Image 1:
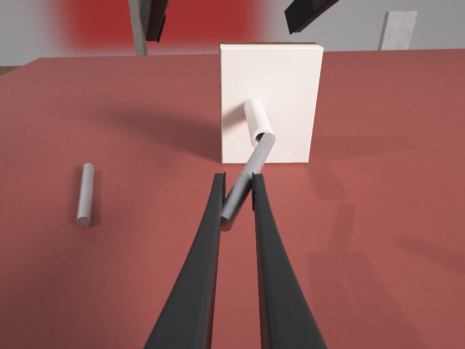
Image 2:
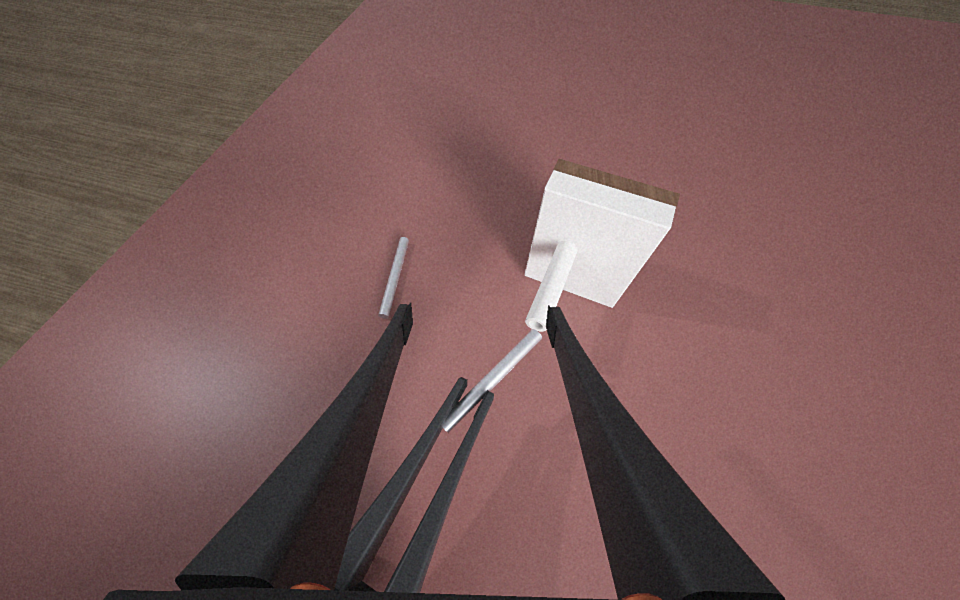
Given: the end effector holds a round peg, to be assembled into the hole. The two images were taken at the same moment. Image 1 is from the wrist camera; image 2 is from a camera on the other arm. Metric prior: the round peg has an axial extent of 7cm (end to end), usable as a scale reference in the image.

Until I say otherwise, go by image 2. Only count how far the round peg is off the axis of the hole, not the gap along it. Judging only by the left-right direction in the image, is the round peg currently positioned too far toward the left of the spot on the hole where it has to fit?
No

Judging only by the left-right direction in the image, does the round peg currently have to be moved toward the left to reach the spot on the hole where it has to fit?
Yes

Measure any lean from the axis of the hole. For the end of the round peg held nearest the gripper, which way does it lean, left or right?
left

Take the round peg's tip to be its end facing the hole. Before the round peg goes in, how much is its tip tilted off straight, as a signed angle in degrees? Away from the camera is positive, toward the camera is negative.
-5.2°

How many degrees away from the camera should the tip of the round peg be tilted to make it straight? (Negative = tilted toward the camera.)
5.2°

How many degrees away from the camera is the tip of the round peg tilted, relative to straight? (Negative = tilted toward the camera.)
-5.2°

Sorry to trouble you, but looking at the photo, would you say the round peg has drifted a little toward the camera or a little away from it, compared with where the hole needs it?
toward

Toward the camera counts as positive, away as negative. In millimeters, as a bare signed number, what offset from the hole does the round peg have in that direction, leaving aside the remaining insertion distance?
3.2

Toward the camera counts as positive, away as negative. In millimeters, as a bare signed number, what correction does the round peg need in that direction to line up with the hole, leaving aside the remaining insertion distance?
-3.2
